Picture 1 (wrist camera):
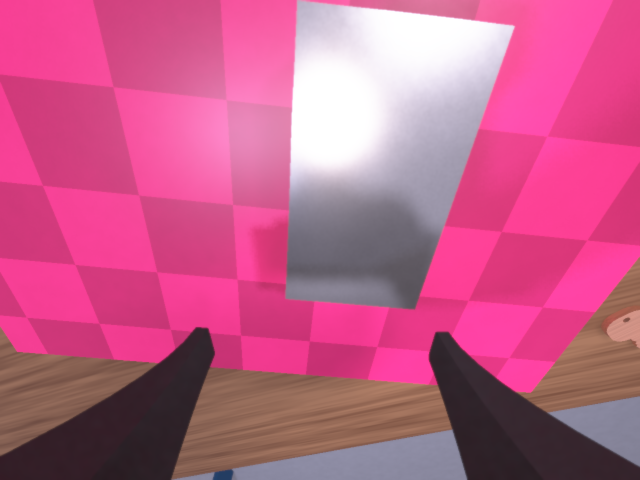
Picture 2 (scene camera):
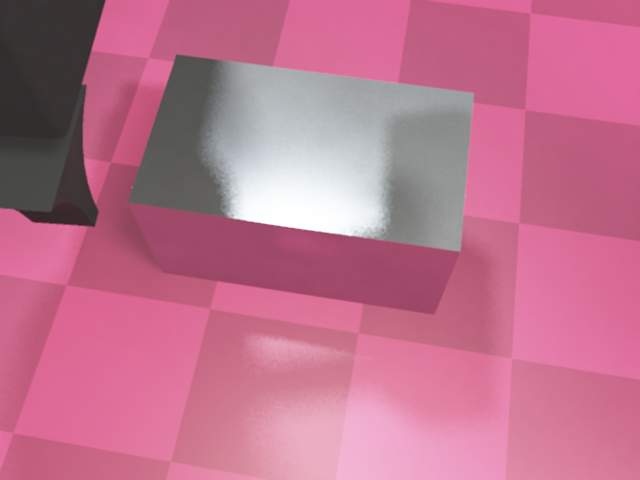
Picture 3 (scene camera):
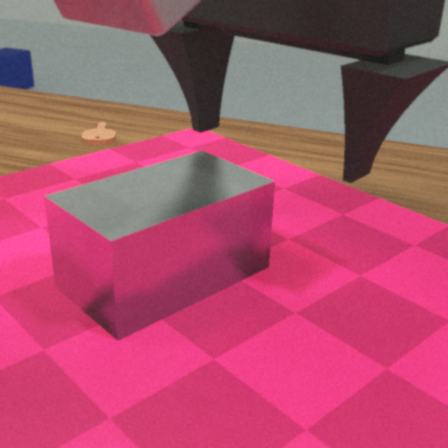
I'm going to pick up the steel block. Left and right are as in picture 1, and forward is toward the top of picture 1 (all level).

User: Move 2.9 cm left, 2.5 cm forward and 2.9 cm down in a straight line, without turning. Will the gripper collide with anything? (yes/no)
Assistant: yes
